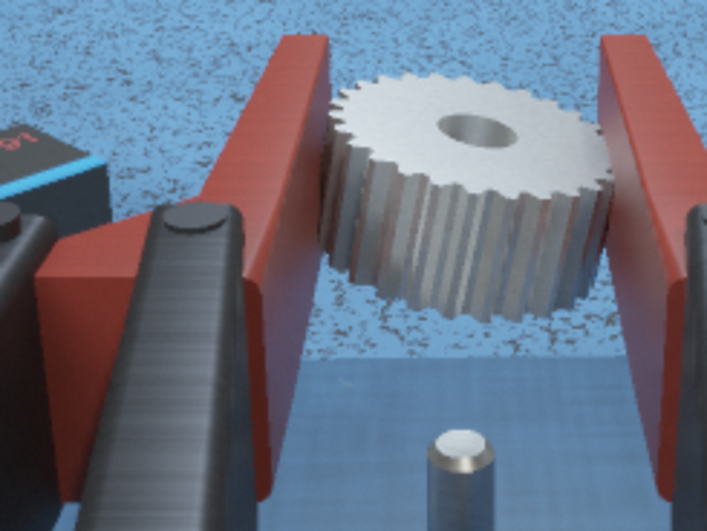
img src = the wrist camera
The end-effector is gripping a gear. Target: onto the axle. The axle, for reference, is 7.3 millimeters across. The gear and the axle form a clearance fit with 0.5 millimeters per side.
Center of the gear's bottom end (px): [453, 246]
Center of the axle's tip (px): [460, 443]
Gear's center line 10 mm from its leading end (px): [471, 160]
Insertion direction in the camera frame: [0.00, 0.94, 0.35]
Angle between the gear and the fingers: 90°
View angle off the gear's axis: 63°
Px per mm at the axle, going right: 9.4
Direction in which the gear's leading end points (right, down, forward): [-0.18, 0.92, 0.35]
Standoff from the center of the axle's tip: 21.4 mm
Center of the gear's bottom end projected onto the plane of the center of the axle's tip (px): [454, 423]

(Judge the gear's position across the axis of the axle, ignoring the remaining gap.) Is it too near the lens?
No

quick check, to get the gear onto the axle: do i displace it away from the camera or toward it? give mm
toward the camera, 3.7 mm

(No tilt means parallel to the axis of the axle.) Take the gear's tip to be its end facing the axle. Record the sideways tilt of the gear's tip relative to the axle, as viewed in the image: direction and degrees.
Left, 11°

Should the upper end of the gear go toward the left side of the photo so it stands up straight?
Yes
